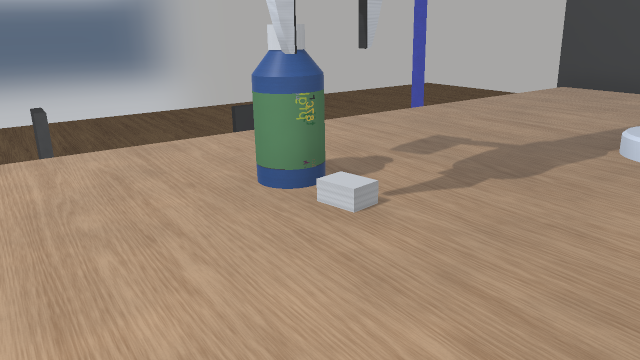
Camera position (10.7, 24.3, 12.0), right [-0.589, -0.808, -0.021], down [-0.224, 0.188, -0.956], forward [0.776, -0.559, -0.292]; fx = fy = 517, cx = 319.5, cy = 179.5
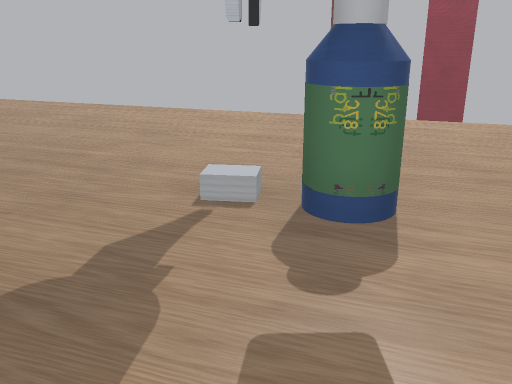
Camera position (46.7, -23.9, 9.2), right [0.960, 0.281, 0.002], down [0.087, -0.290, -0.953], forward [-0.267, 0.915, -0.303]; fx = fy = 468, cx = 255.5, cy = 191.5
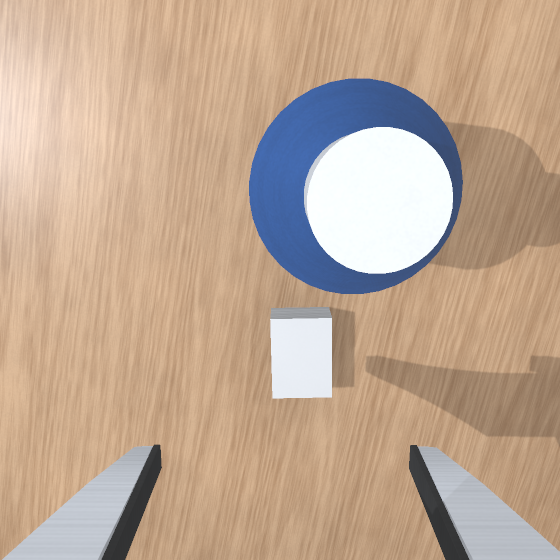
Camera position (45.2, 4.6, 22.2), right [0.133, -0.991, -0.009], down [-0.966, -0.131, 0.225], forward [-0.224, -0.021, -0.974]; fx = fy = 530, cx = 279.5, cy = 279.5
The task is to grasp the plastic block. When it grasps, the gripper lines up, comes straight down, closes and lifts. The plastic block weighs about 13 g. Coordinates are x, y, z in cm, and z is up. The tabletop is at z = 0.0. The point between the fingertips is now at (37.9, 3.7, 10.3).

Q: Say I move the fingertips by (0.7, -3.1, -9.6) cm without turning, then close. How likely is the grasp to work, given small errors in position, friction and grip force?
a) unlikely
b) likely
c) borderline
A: a

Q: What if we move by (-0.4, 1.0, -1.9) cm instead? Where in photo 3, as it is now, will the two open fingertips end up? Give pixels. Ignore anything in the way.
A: (139, 428) and (355, 428)

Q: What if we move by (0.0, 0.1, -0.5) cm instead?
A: (163, 444) and (401, 444)
